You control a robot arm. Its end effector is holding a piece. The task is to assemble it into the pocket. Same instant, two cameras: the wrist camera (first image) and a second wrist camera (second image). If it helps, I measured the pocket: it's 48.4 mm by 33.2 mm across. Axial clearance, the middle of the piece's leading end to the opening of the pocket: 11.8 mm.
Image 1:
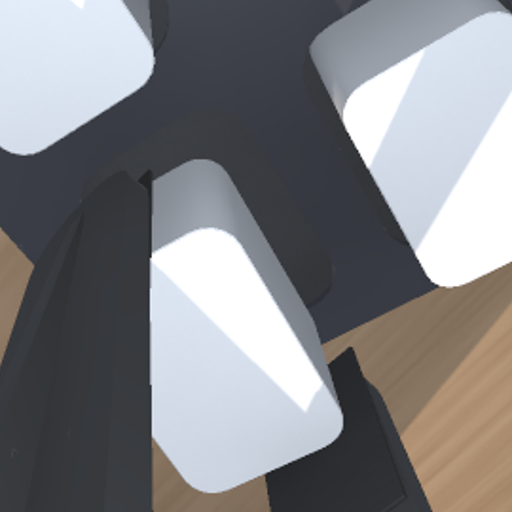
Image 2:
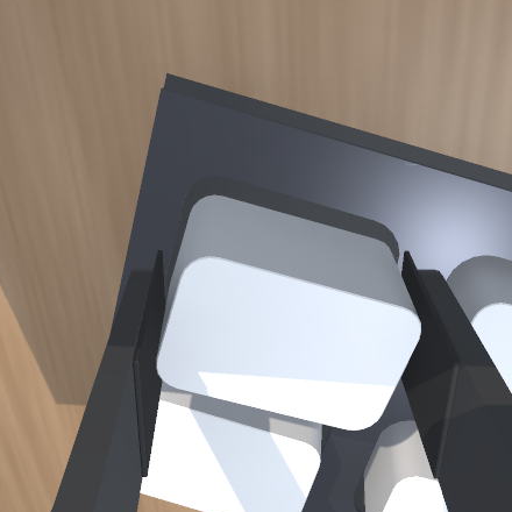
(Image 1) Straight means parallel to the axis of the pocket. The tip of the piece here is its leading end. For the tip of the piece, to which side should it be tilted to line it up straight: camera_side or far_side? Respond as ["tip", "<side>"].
["tip", "camera_side"]
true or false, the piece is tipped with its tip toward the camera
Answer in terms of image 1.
false
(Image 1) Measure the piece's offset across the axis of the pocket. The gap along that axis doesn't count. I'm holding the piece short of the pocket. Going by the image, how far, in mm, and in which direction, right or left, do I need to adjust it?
3 mm, right
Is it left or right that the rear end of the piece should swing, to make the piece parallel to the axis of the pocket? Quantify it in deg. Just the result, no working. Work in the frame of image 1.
1.2 deg right
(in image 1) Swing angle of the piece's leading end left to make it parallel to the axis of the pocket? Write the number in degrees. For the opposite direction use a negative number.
1.2
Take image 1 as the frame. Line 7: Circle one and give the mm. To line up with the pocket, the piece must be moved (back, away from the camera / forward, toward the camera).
Forward, toward the camera, 1 mm
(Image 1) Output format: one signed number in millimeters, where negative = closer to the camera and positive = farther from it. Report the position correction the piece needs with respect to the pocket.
-1
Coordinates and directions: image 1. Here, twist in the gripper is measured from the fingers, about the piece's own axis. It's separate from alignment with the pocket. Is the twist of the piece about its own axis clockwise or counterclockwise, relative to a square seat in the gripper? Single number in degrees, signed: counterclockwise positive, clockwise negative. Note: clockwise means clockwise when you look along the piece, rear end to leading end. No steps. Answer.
-16.4
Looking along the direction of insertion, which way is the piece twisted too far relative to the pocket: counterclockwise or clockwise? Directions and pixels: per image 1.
clockwise
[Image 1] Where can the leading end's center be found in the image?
[202, 285]
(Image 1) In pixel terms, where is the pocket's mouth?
[212, 241]
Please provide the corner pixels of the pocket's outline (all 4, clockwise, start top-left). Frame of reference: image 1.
[62, 189], [224, 90], [349, 288], [202, 362]
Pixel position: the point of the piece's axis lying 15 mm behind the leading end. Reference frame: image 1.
[206, 328]
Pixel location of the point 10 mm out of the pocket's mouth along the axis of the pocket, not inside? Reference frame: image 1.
[217, 271]
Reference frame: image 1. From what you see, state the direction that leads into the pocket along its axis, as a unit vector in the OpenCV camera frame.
[-0.03, -0.61, 0.79]
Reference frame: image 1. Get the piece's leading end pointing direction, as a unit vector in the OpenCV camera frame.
[0.01, -0.50, 0.87]
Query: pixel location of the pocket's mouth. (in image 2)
[279, 268]
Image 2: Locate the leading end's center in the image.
[279, 276]
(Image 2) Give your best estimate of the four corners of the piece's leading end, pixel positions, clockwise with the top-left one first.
[197, 188], [400, 245], [352, 354], [163, 305]
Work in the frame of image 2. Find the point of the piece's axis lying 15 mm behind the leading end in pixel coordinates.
[282, 312]
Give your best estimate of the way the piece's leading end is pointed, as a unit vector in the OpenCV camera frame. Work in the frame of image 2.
[0.01, -0.50, 0.87]
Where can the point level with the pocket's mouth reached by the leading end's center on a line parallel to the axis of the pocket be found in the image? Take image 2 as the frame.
[283, 255]
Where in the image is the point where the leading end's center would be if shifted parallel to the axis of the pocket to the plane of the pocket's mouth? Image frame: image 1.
[197, 249]
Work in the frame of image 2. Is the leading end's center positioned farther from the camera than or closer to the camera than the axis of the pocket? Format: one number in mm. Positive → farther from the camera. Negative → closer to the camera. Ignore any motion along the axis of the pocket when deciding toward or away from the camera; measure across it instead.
-3
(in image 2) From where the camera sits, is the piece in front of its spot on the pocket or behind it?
in front
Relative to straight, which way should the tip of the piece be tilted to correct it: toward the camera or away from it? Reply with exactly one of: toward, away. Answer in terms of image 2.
away
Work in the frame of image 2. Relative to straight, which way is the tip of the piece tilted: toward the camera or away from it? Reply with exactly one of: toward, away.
toward
